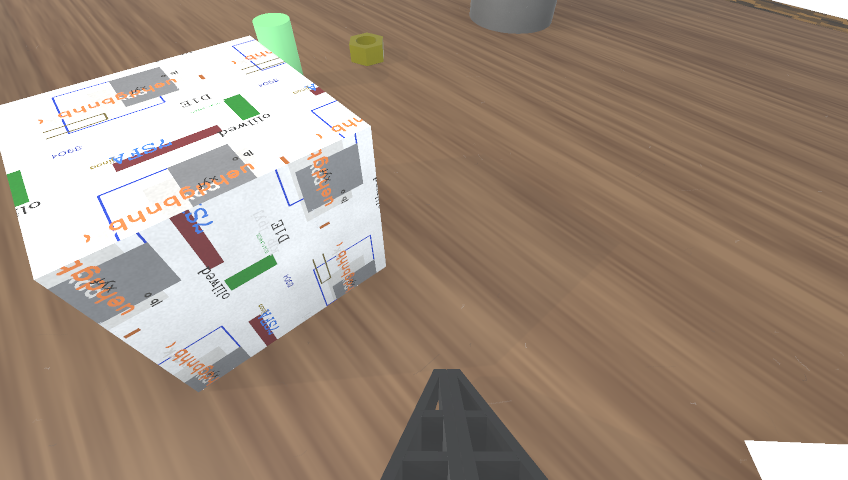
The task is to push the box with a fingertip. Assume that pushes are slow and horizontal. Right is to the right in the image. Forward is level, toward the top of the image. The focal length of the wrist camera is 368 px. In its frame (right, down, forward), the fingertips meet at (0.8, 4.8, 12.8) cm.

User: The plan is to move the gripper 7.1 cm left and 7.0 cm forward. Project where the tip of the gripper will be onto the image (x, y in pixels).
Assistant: (289, 225)

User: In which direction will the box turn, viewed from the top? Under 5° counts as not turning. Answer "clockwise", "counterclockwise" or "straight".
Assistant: counterclockwise

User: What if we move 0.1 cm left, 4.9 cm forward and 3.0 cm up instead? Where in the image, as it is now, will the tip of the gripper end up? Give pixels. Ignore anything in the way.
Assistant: (444, 217)

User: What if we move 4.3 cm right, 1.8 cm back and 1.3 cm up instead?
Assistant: (597, 428)

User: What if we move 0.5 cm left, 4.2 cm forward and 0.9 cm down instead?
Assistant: (431, 289)

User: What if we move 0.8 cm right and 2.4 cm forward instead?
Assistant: (464, 316)
